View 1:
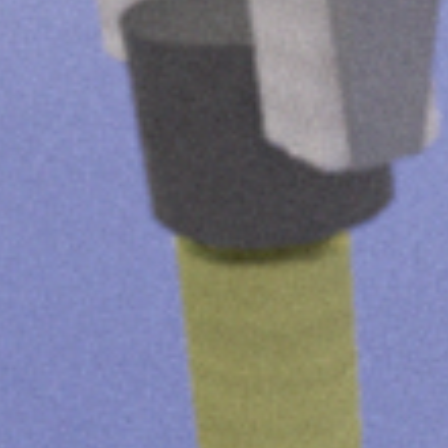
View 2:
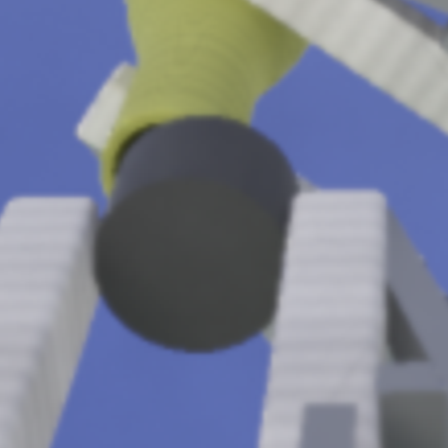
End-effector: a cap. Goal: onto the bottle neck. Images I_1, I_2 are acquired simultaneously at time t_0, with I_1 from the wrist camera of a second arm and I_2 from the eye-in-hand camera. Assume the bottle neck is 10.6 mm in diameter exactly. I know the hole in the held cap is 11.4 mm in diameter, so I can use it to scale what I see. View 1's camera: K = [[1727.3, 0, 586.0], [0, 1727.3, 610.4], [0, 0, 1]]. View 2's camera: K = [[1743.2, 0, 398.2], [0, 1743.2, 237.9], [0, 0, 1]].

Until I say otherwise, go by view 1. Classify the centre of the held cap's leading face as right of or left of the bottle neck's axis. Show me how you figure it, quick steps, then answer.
Leading end at x=274, y=203, bottle neck at x=262, y=233
Gap along the axis ≈ 3.0 mm
Pushed straight on, it lands at x=278, y=252
Its miss has a component of 14.0 px right
Scale that way ≈ 16.95 px/mm
Offset = 14.0 / 16.95 = 0.8 mm
So: right
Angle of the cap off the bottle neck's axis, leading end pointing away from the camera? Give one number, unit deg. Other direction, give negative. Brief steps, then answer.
Leading end at x=274, y=203
10 mm back along its center line: x=252, y=28
If it were straight, that would be at x=260, y=27
The difference has a component of 0.6 px toward the camera
At about 4.56 px/mm, that's 0.6 / 4.56 = 0.1 mm
Its tail end leans asin(0.1 / 10) = 1° that way, so its leading end points away from the camera
So: 1
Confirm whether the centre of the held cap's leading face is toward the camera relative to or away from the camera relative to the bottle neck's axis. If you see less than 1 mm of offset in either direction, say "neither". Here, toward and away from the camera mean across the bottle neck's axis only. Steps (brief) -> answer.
View 1: leading end at x=274, y=203, bottle neck at x=262, y=233
View 2: leading end at x=208, y=197, bottle neck at x=168, y=174
Let g be the gap along the axis, d the offset away from view 1's camera, and s the offset to the right in view 1
s ≈ 0.8 mm
In view 1 it looks 1.6 mm out along the axis: 0.94 g + 0.34 d = 1.6
In view 2 it looks 3.5 mm across the axis (right is positive): -1.0 d + 0.09 s = 3.5
Solving: g = 2.9 mm, d = -3.4 mm
So: toward
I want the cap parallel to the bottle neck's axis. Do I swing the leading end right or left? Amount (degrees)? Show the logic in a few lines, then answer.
Leading end at x=274, y=203
10 mm back along its center line: x=252, y=28
If it were straight, that would be at x=260, y=27
The difference has a component of 8.2 px left
At about 18.45 px/mm, that's 8.2 / 18.45 = 0.4 mm
Its tail end leans asin(0.4 / 10) = 2° that way, so its leading end points right
So: left, 2°
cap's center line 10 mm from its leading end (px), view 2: x=193, y=260
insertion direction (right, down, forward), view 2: [0.00, -0.42, 0.91]
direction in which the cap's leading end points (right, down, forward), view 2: [0.01, -0.47, 0.88]
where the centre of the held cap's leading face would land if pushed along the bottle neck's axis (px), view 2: x=212, y=182
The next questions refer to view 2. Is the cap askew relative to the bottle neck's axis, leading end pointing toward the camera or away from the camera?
toward
